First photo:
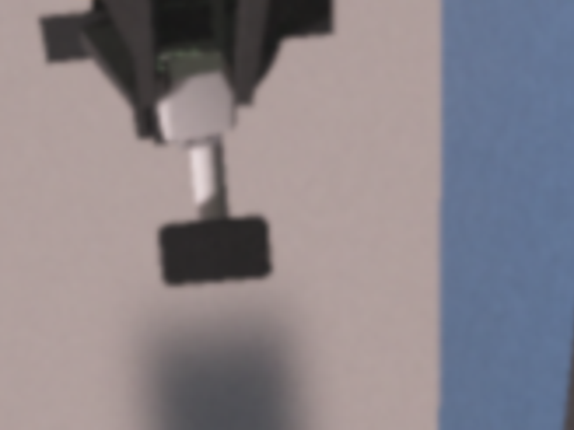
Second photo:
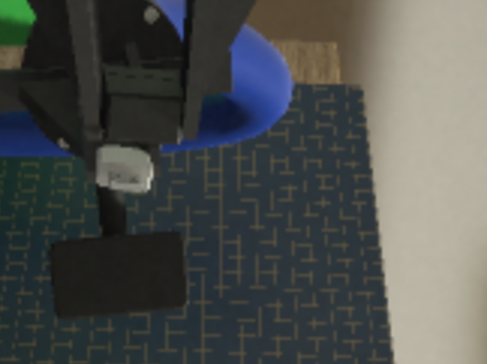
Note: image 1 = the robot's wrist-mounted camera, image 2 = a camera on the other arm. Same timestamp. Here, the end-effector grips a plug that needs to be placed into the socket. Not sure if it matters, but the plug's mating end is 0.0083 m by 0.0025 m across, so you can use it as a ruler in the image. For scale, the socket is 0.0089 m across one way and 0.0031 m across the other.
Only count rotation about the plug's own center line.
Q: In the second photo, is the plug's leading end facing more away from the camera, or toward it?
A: toward
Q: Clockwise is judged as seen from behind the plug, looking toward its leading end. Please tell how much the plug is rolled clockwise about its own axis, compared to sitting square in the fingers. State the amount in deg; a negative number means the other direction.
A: -12
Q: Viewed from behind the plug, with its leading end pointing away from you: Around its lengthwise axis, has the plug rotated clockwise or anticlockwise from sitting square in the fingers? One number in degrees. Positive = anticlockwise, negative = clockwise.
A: 12
